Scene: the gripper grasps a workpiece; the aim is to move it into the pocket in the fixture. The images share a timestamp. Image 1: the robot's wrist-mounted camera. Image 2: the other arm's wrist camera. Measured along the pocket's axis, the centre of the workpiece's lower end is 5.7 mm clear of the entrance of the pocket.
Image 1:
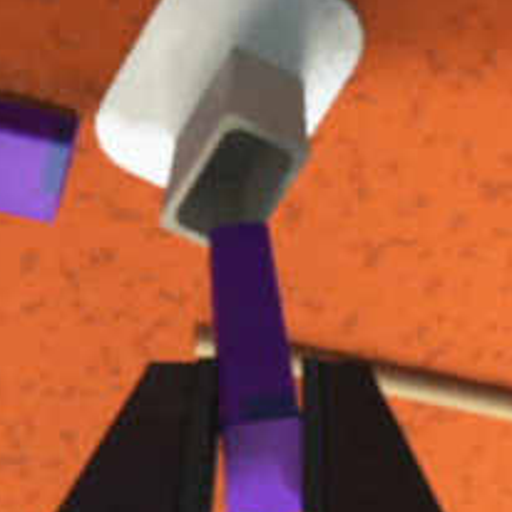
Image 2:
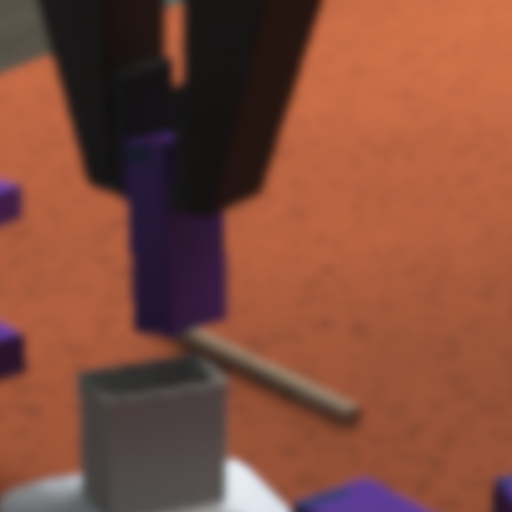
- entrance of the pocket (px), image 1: [233, 189]
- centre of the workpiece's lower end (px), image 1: [239, 267]
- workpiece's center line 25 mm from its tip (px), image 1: [260, 440]
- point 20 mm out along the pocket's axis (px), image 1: [226, 291]
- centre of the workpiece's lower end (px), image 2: [181, 325]
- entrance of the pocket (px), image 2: [152, 377]
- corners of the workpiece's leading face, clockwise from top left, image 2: [130, 332], [191, 313], [231, 318], [171, 337]
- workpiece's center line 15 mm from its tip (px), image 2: [177, 228]
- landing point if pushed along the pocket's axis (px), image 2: [181, 359]
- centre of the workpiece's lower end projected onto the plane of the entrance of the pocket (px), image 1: [240, 239]

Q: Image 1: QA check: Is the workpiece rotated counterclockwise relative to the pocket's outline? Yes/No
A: Yes

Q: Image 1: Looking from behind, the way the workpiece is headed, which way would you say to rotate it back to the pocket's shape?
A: Clockwise.

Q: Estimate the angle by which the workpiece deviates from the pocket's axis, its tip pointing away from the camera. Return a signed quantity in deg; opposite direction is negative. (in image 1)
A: -5

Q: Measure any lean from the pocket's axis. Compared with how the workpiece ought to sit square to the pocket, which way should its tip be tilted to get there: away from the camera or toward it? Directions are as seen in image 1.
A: Away from the camera

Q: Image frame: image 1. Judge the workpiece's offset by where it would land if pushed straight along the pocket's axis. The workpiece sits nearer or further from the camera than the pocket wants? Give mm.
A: Further, 8.3 mm.

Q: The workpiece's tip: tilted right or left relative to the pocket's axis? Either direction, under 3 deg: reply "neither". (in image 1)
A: left

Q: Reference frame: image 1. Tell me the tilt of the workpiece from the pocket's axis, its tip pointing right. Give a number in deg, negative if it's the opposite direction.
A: -8
